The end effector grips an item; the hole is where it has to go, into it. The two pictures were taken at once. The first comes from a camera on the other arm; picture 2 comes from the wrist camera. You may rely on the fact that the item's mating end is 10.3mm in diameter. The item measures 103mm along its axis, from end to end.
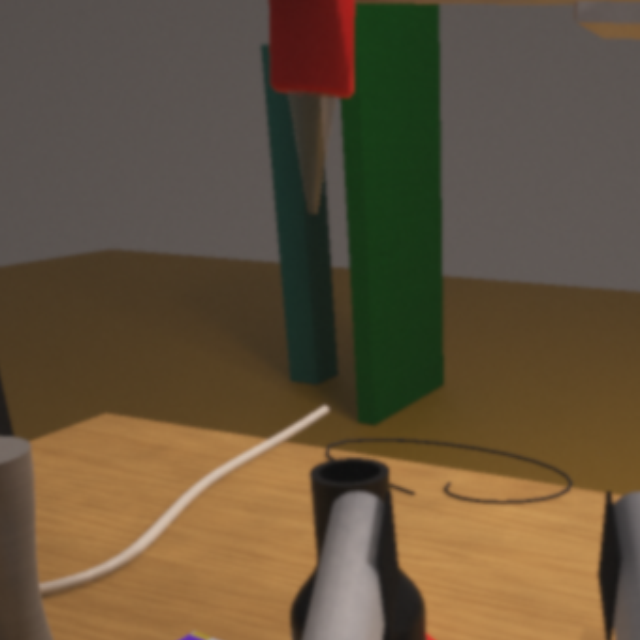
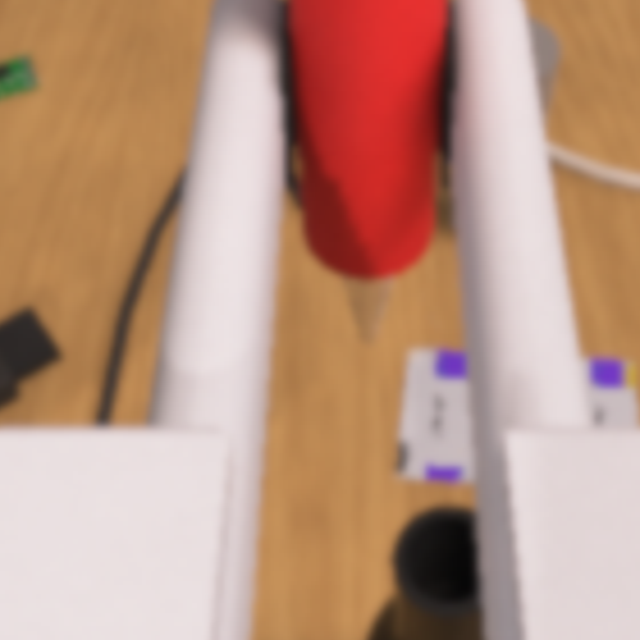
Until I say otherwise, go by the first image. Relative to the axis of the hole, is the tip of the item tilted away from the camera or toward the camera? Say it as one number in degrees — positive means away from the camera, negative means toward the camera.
-2
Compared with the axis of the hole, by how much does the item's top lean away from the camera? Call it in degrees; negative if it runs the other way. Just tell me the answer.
2
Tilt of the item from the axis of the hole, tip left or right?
Left
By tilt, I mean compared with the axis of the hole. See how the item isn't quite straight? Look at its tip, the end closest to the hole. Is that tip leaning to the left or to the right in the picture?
Left
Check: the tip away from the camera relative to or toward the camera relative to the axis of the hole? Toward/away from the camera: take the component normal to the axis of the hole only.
Toward
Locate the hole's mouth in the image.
(349, 471)
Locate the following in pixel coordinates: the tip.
(312, 213)
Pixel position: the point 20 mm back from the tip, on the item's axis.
(312, 116)
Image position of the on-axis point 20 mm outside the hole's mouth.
(345, 399)
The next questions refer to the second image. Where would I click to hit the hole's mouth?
(449, 558)
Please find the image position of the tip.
(367, 339)
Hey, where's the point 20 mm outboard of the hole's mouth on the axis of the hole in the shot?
(446, 500)
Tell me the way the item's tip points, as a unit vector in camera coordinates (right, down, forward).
[0.00, 0.76, 0.65]
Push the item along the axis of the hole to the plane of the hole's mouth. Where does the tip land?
(393, 566)
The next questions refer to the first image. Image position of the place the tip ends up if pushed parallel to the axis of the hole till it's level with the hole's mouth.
(332, 484)
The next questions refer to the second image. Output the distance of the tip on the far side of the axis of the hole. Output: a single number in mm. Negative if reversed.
-0.5
